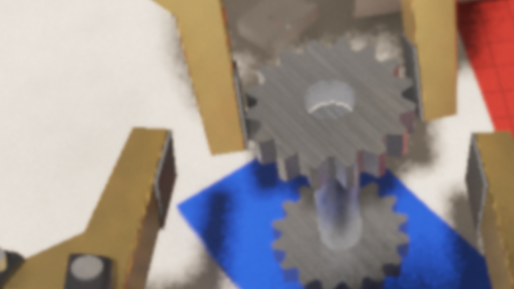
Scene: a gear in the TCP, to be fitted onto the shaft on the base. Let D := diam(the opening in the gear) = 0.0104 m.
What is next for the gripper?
It's lined up and straight, so guide it straight on.

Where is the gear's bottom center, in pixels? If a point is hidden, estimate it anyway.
[331, 121]

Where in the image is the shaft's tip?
[331, 122]

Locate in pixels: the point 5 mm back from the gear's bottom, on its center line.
[329, 105]

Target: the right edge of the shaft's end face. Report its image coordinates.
[356, 119]

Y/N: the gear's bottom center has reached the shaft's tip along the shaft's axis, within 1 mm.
yes

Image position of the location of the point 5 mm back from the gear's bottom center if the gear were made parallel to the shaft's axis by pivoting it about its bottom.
[329, 105]

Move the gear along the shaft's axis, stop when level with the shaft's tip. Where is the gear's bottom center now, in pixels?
[331, 122]

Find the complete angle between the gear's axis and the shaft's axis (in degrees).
0°
